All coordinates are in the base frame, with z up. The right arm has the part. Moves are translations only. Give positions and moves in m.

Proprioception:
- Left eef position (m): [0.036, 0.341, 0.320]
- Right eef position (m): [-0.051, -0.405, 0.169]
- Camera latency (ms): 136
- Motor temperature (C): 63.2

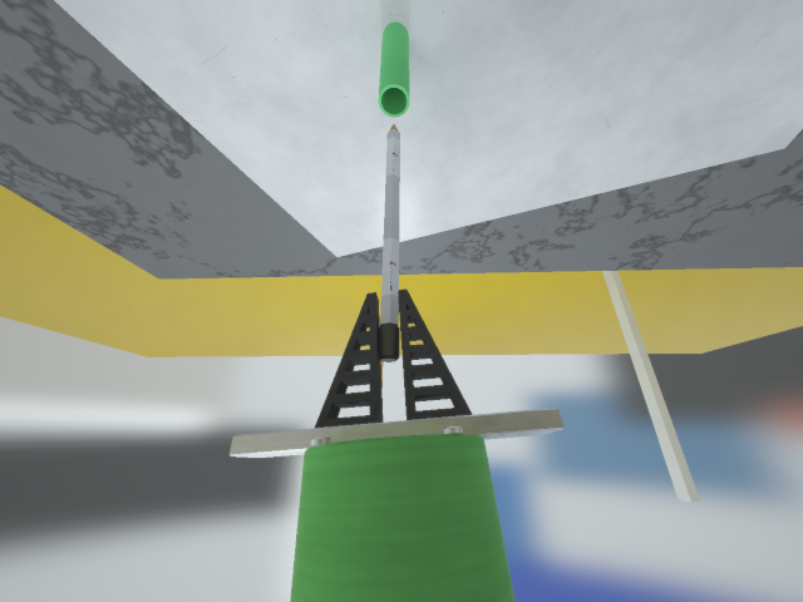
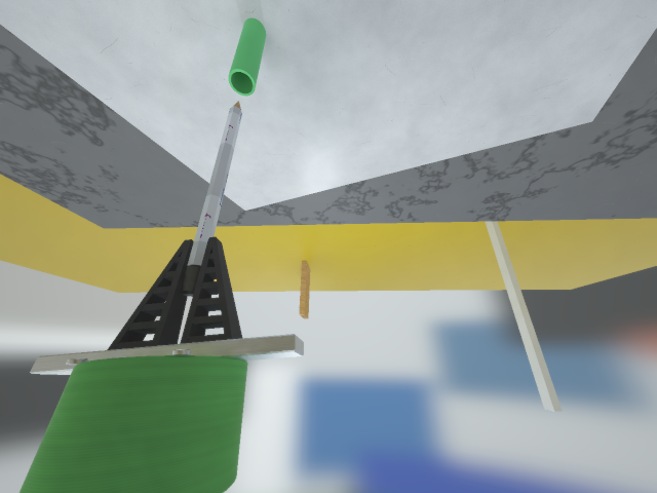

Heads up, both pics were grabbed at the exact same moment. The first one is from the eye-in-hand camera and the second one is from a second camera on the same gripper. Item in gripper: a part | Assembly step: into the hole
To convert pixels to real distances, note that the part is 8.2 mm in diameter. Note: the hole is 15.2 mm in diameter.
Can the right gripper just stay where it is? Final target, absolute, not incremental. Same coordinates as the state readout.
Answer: [-0.051, -0.405, 0.169]
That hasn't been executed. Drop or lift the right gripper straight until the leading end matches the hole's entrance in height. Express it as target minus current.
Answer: [0.000, 0.000, -0.019]
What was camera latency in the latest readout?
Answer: 136 ms
